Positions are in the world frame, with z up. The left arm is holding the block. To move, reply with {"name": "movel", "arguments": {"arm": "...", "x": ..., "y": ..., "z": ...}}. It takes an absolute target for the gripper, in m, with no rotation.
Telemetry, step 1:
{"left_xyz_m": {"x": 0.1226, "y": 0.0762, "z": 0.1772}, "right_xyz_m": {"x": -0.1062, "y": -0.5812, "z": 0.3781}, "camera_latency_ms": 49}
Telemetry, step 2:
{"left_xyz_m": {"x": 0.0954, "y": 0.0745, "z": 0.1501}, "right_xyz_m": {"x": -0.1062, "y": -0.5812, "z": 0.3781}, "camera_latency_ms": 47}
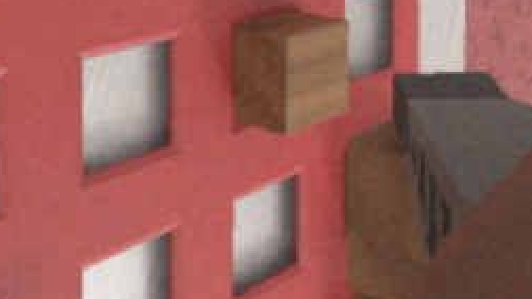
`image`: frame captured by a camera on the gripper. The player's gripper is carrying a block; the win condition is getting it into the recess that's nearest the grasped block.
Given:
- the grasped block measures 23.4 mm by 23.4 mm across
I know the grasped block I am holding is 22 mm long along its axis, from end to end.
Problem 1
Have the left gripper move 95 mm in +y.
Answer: {"name": "movel", "arguments": {"arm": "left", "x": 0.0954, "y": 0.1695, "z": 0.1501}}

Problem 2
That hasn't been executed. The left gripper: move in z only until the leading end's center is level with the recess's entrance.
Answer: {"name": "movel", "arguments": {"arm": "left", "x": 0.0954, "y": 0.0745, "z": 0.0831}}

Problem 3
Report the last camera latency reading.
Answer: 47 ms
